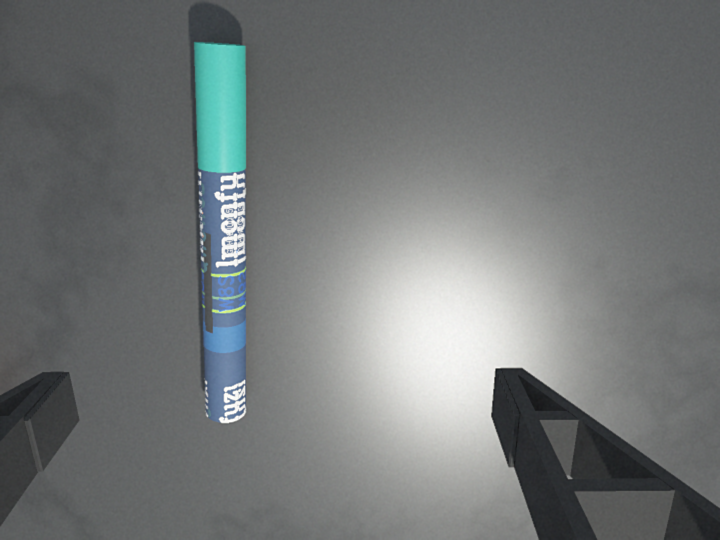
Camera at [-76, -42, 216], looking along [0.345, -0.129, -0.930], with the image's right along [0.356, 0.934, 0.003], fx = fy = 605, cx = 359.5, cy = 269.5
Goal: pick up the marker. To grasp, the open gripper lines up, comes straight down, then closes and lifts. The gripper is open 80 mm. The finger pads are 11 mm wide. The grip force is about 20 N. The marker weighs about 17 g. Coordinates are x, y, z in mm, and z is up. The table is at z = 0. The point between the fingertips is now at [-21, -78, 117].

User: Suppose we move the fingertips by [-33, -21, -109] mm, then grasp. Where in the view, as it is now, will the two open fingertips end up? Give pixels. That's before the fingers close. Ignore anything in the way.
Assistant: [109, 160] and [341, 158]

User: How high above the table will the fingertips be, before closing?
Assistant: 8 mm

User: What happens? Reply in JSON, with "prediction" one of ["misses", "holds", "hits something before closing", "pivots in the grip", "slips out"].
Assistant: {"prediction": "holds"}

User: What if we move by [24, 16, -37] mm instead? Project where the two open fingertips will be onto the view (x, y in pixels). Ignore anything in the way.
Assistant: [240, 371] and [548, 368]

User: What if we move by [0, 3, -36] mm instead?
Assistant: [150, 310] and [476, 307]

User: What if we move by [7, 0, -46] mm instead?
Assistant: [163, 318] and [463, 316]

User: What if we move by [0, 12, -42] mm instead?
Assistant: [190, 287] and [505, 284]

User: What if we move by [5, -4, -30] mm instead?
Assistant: [124, 349] and [456, 346]
